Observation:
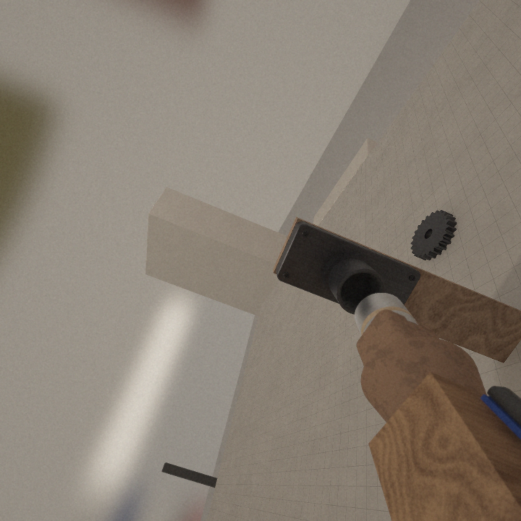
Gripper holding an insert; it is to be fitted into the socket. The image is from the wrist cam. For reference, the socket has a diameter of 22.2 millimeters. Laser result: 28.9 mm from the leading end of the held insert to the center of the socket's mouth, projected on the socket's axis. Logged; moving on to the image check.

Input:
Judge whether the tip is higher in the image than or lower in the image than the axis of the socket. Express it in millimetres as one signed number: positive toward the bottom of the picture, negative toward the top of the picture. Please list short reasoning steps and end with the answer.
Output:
Tip at [378, 313], socket at [361, 292]
Gap along the axis ≈ 28.9 mm
Pushed straight in, it lands at [358, 289]
Its miss has a component of 2.6 px toward the top of the picture
Scale that way ≈ 1.73 px/mm
Offset = 2.6 / 1.73 = 1.5 mm
=> -1.5

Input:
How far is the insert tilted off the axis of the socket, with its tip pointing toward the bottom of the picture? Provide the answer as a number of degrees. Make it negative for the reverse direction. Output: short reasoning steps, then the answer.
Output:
Tip at [378, 313]
50 mm back along its center line: [429, 399]
If it were straight, that would be at [442, 387]
The difference has a component of 13.1 px toward the bottom of the picture
At about 2.86 px/mm, that's 13.1 / 2.86 = 4.6 mm
Its back end leans asin(4.6 / 50) = 5° that way, so its tip points toward the top of the picture
=> -5

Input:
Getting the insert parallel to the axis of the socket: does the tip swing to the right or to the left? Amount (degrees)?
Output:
left, 4 degrees

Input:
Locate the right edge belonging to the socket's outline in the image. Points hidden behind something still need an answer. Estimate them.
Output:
[382, 292]

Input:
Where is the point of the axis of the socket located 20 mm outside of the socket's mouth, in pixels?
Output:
[375, 308]

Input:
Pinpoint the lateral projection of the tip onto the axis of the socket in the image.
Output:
[382, 316]
